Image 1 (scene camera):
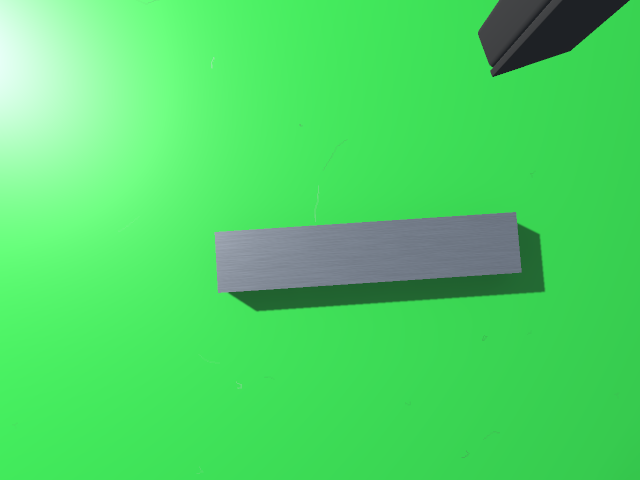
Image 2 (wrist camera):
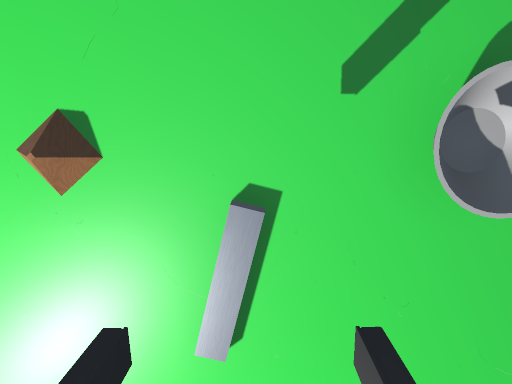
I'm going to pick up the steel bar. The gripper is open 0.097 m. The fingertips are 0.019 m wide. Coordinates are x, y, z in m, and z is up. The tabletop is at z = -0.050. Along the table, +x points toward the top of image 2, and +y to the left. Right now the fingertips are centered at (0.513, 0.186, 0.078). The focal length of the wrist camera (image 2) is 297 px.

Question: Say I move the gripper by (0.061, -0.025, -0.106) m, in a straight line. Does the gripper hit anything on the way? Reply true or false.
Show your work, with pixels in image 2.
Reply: Path of the gripper's tip: (241, 345) to (283, 171)
Height above the table: 0.128 m to 0.022 m
Nothing is in the way.
Answer: false

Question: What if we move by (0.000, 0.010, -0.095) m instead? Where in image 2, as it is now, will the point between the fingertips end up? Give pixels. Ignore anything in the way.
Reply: (236, 255)

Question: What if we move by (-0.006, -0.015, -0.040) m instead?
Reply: (272, 304)

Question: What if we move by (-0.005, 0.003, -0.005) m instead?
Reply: (235, 346)

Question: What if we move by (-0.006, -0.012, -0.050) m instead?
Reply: (267, 295)

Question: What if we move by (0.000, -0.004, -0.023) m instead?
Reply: (251, 313)

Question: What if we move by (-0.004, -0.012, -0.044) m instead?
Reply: (267, 298)
